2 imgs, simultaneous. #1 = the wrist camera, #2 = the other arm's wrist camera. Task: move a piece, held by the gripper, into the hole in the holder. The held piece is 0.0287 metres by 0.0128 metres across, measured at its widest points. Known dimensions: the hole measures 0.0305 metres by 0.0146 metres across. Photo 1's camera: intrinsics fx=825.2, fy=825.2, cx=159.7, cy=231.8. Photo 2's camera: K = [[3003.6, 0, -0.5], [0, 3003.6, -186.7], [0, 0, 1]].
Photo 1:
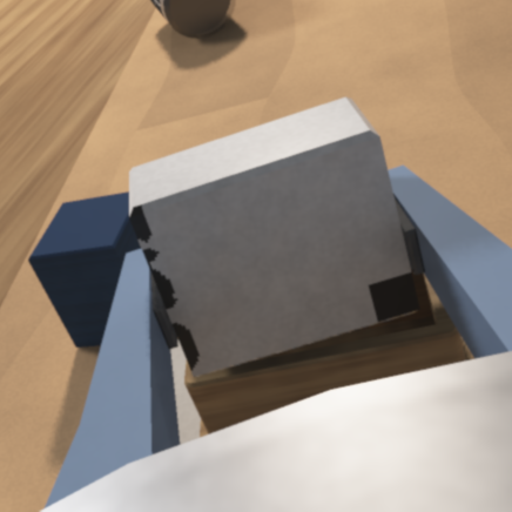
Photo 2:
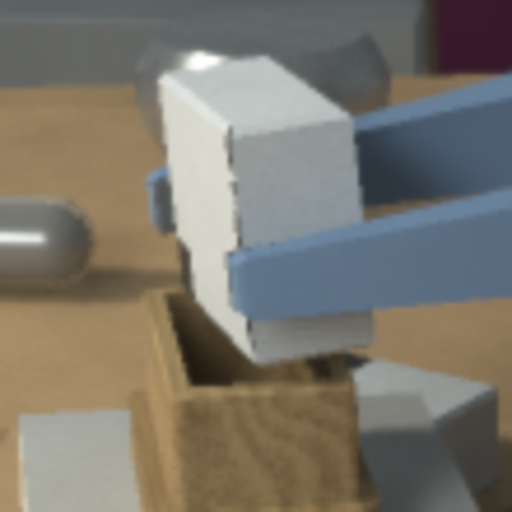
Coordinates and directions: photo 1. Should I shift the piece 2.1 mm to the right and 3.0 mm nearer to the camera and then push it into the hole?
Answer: No. That move goes the wrong way. Tilt the piece's upper end 4.1° nearer to the camera, pivoting on its bottom. Turn it 9.4° clockwise, as seen from its upper end. Move the piece 2.1 mm to the right and 3.0 mm further from the camera. Then slide it straight in.
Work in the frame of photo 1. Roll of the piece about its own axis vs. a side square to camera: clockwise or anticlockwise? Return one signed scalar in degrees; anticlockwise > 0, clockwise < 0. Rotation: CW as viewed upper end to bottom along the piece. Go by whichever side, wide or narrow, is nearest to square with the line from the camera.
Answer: 0.3
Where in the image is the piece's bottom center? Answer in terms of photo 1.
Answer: (296,319)
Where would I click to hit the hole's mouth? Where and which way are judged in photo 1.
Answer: (310,311)
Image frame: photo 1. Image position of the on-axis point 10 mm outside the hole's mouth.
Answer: (290,253)
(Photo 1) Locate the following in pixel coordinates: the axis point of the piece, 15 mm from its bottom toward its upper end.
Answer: (266,222)
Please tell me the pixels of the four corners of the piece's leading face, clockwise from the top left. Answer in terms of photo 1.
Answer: (194,325), (387,266), (413,313), (200,375)
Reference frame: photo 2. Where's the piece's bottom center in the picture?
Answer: (276,319)
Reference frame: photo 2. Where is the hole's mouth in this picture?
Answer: (244,334)
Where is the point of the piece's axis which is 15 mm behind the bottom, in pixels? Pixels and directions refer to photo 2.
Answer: (261,182)
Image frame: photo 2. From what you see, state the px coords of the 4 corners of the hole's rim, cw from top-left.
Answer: (163,292), (293,285), (333,379), (189,387)
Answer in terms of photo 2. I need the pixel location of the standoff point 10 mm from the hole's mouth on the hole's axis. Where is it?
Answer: (240,243)
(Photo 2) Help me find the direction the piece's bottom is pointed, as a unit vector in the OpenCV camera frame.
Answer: [0.12, 0.98, 0.15]
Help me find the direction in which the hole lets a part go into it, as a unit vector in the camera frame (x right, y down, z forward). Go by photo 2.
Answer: [0.05, 0.99, 0.16]
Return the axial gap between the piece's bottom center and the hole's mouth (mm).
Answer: 1.9
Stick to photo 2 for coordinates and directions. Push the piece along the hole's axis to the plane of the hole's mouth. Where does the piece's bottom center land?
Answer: (277,337)
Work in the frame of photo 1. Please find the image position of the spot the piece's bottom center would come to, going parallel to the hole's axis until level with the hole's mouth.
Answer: (300,330)
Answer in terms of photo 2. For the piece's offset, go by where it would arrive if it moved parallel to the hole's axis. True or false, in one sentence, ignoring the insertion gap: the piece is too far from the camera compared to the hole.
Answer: False, it is not too far from the camera.
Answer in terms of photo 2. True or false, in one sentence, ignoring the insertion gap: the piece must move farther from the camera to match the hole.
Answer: True, it must move farther from the camera.
